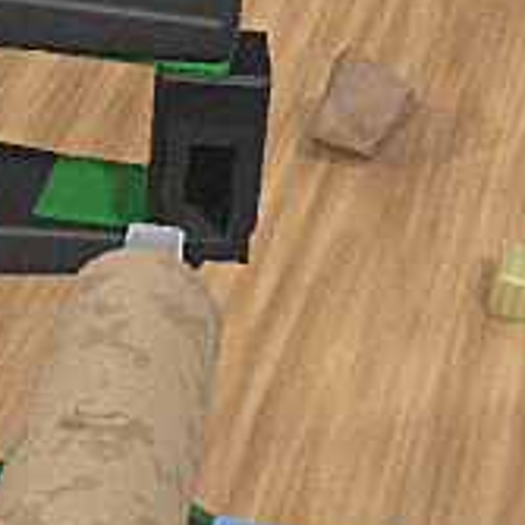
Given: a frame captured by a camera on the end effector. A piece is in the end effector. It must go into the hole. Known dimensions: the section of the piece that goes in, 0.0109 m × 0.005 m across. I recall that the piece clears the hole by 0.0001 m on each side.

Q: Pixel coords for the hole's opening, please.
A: [209, 194]
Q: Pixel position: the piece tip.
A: [153, 276]
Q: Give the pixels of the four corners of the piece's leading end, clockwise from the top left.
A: [131, 222], [183, 228], [174, 329], [124, 323]
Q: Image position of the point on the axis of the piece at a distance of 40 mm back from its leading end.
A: [90, 512]
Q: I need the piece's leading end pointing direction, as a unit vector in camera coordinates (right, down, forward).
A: [0.15, -0.50, 0.85]
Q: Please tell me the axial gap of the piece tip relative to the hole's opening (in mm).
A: 29.3 mm
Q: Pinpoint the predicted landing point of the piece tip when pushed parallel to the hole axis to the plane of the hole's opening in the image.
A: [155, 158]
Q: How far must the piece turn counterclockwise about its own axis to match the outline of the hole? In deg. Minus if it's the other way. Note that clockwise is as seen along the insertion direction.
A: 0
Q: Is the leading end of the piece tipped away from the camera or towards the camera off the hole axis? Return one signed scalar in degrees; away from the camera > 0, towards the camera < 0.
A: -1
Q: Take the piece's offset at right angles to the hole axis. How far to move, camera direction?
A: 4.2 mm away from the camera.
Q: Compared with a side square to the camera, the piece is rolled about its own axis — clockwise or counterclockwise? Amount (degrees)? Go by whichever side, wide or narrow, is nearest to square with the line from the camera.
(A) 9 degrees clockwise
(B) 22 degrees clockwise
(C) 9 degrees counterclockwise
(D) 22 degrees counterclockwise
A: C
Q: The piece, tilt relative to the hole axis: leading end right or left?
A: Right
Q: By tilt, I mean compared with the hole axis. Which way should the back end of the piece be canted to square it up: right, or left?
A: It should be canted right.
